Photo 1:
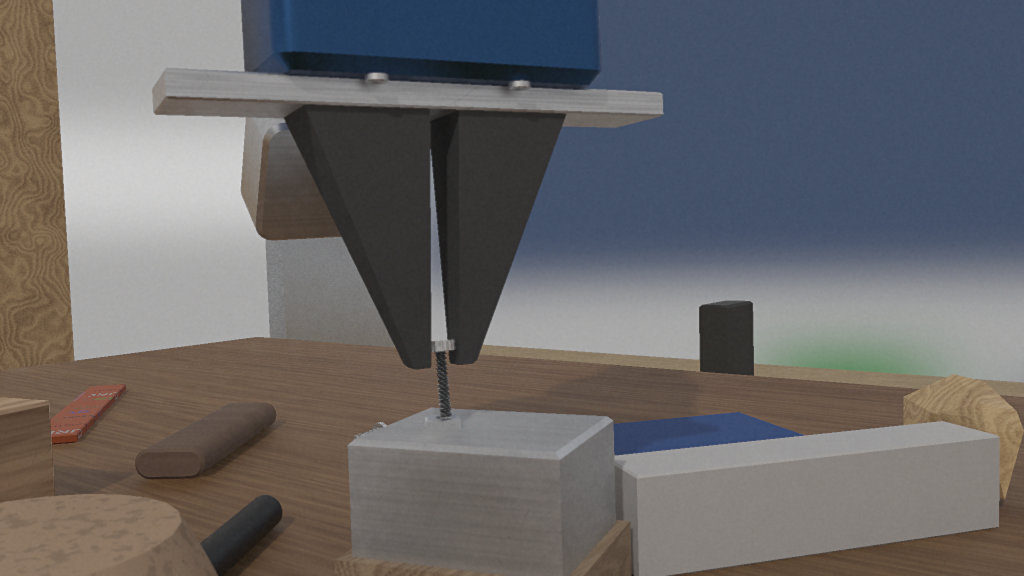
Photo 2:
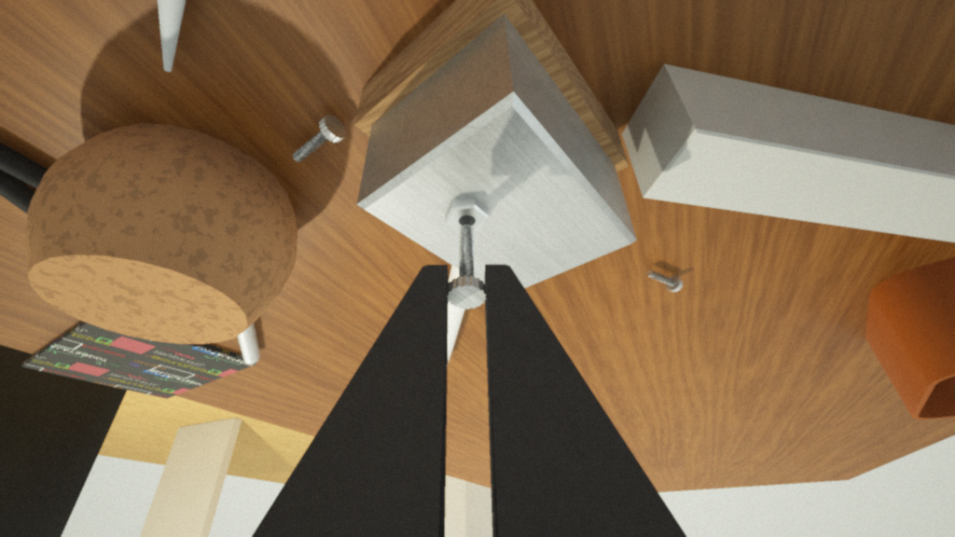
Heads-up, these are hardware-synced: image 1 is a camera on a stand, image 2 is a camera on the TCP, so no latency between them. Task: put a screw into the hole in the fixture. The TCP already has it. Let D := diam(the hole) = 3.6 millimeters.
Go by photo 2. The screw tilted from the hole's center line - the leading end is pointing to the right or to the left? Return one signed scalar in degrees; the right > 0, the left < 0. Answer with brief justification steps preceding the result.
Leading end at (466, 229)
10 mm back along its center line: (466, 265)
If it were straight, that would be at (466, 268)
The difference has a component of 0.3 px to the left
At about 5.1 px/mm, that's 0.3 / 5.1 = 0.1 mm
Its rear end leans asin(0.1 / 10) = 1° that way, so its leading end points to the right
So: 1
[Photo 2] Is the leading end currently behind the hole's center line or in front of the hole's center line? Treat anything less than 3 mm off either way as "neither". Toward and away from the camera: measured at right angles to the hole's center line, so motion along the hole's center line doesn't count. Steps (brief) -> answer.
Photo 2: leading end at (466, 229), hole at (467, 220)
Photo 1: leading end at (446, 417), hole at (442, 417)
Let g be the gap along the axis, d the offset away from photo 2's camera, and s the offset to the right in photo 2
s ≈ -0.1 mm
In photo 2 it looks 1.8 mm out along the axis: 0.76 g + 0.65 d = 1.8
In photo 1 it looks -0.1 mm out along the axis: 0.98 g - 0.18 d + 0.08 s = -0.1
Solving: g = 0.3 mm, d = 2.4 mm
So: neither
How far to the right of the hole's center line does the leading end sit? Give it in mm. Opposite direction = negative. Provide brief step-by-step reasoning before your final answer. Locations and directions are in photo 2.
Leading end at (466, 229), hole at (467, 220)
Gap along the axis ≈ 0.3 mm
Pushed straight in, it lands at (466, 228)
Its miss has a component of 0.7 px to the left
Scale that way ≈ 4.79 px/mm
Offset = 0.7 / 4.79 = 0.1 mm
So: -0.1
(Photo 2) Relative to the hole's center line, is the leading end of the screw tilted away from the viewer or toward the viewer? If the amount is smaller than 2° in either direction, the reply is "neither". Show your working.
If it were straight, the screw would be seen about 51° from end-on
It's seen about 44° from end-on
Its rear end leans 51 - 44 = 7° toward the viewer, so its leading end points away from the viewer
So: Away
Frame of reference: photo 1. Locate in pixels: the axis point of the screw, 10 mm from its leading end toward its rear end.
(442, 374)
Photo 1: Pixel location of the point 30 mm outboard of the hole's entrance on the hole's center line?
(438, 290)
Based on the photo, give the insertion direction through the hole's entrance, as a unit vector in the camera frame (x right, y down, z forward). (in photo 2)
[-0.02, -0.83, 0.56]
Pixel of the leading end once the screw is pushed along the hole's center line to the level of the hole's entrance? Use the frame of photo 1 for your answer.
(446, 419)
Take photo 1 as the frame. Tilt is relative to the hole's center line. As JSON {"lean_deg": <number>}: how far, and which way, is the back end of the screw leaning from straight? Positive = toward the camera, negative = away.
{"lean_deg": -6}
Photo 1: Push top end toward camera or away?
toward
